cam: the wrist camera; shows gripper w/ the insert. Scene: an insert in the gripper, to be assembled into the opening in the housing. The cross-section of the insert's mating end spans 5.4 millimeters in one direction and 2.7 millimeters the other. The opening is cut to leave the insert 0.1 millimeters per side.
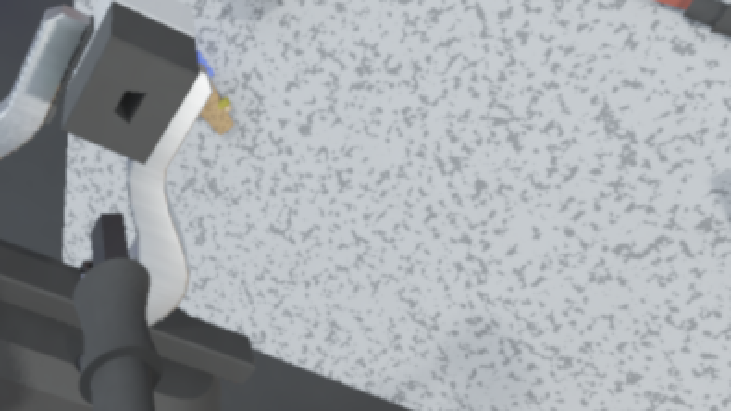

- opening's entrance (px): (128, 105)
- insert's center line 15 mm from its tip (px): (114, 316)
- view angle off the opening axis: 30°
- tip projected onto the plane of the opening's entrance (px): (109, 120)
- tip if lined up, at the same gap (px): (128, 208)
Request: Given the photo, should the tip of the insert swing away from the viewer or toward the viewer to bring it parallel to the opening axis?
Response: away
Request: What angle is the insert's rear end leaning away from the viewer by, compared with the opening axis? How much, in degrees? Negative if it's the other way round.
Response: 7
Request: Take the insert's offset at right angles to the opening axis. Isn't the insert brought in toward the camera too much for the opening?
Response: No
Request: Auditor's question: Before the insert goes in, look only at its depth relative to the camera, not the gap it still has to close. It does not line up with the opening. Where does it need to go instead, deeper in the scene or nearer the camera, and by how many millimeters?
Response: Nearer the camera, 2.6 mm
